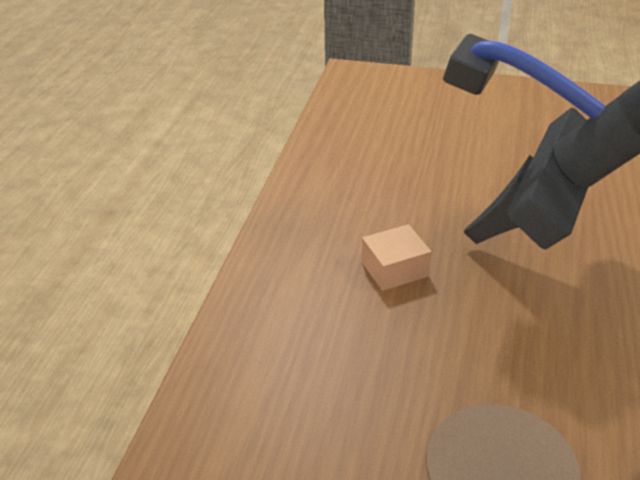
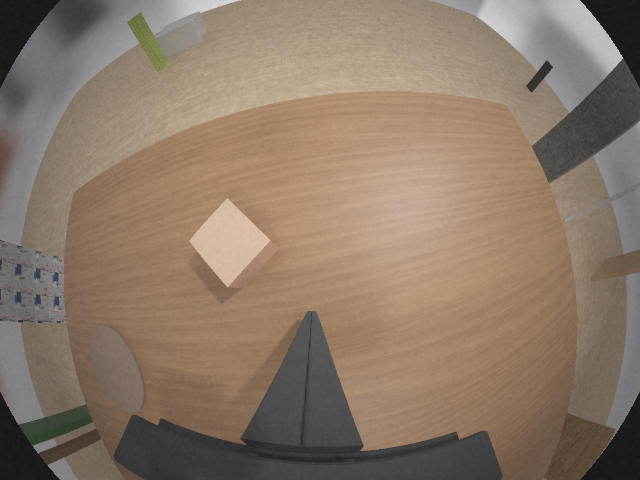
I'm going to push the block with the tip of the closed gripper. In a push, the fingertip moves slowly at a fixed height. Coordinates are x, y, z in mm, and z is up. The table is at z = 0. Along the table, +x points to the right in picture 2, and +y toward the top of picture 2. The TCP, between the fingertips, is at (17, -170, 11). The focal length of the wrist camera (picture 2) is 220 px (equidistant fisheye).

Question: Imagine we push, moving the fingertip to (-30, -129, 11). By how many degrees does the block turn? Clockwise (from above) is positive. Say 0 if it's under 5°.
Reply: 0

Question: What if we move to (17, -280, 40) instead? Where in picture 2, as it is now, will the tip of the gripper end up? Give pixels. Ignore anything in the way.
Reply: (311, 468)
